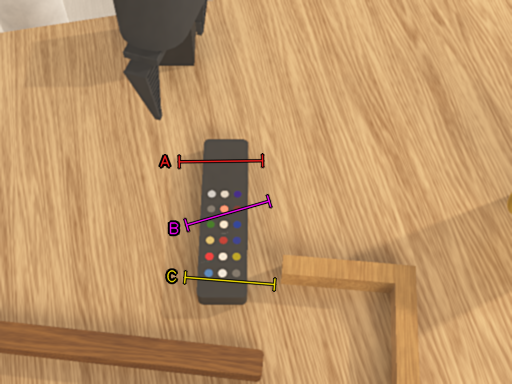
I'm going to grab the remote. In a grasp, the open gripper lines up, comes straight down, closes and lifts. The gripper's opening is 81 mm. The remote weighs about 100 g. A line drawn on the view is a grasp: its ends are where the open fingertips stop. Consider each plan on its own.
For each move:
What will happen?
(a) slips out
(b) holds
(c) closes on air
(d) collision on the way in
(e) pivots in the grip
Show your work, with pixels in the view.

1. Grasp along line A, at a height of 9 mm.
Open fingertips: [179, 161] and [262, 160]
Way in: clear.
The fingers overlap it by 9 mm from their tips.
Width at the pads: 43 mm
Once gripped, the pads press on it head-on.
Weight: about 100 g
Center of mass: [224, 217], 62 mm horizontally from the middle of where it's gripped
The pads can hold that.
Answer: b

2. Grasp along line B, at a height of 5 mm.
Open fingertips: [186, 225] and [269, 201]
Way in: clear.
The fingers overlap it by 13 mm from their tips.
Width at the pads: 47 mm
Once gripped, the pads press on it about 20° from head-on.
Weight: about 100 g
Center of mass: [224, 217], 6 mm horizontally from the middle of where it's gripped
The pads can hold that.
Answer: b
